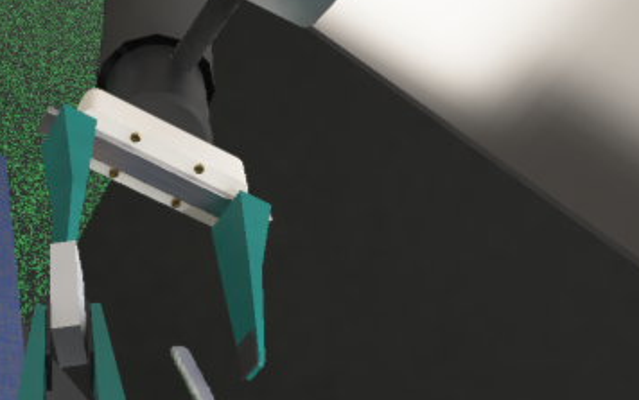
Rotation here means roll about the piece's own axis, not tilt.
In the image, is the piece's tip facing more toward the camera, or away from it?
Away
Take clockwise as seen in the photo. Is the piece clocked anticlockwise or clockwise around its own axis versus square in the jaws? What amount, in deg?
8 degrees anticlockwise
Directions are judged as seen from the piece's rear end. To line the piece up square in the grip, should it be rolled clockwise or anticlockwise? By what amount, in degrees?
8 degrees clockwise
